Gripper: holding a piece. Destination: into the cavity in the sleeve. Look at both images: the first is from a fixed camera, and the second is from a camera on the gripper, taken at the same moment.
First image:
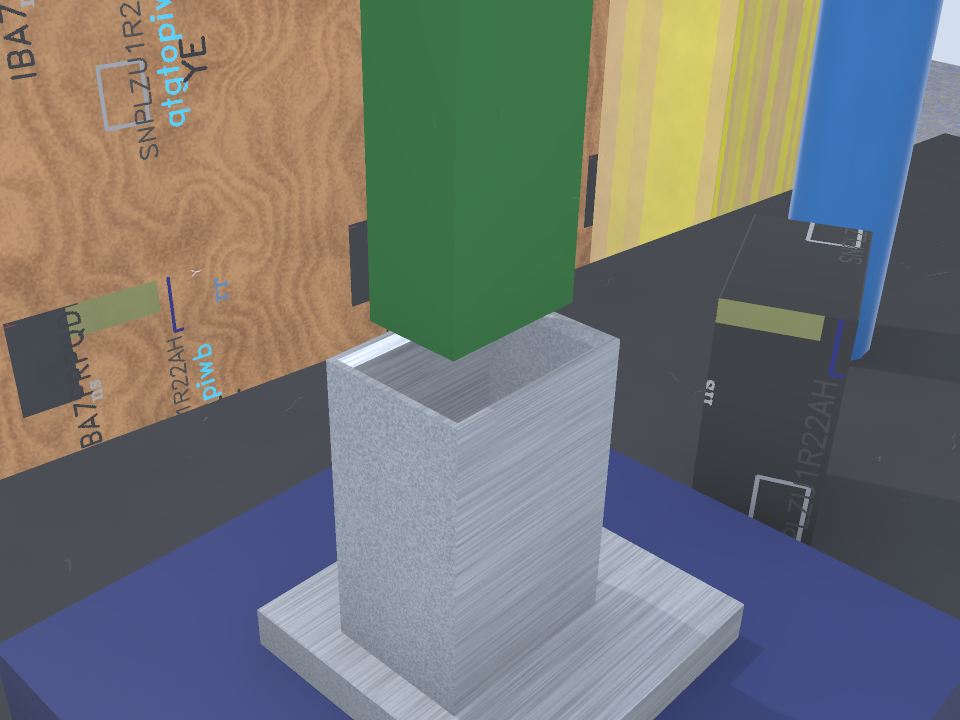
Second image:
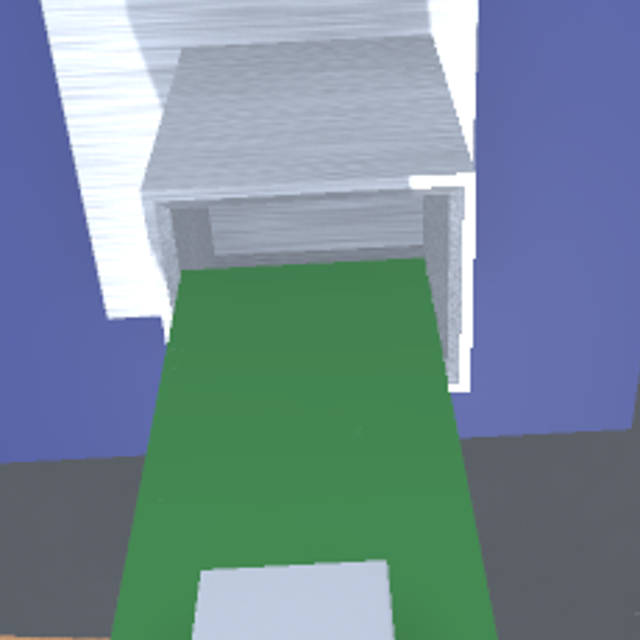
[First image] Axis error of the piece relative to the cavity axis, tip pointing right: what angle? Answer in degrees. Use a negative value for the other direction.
0
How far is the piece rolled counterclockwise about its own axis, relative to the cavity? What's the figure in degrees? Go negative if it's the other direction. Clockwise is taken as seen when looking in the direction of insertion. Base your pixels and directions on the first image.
0
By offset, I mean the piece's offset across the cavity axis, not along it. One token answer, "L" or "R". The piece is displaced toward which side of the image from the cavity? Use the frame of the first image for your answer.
L
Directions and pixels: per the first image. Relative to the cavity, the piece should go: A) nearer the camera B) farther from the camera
A
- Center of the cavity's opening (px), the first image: [476, 349]
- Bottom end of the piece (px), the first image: [473, 311]
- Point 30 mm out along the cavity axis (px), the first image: [479, 213]
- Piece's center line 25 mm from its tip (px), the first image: [475, 196]
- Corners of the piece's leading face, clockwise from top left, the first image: [370, 321], [490, 268], [572, 302], [453, 361]
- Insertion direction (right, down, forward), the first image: [-0.02, 0.87, 0.49]
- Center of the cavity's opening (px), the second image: [316, 298]
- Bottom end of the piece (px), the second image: [308, 335]
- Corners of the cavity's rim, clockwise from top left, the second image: [168, 214], [451, 199], [448, 374], [196, 387]
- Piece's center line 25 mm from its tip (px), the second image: [309, 423]
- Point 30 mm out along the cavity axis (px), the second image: [318, 399]
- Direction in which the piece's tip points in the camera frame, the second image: [-0.04, -0.66, 0.75]
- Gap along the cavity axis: 7.4 mm
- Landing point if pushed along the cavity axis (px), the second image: [308, 312]
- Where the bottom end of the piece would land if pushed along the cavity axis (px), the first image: [472, 343]
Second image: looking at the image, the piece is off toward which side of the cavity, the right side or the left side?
the left side
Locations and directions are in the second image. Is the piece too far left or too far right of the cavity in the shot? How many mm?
Left, 1.3 mm
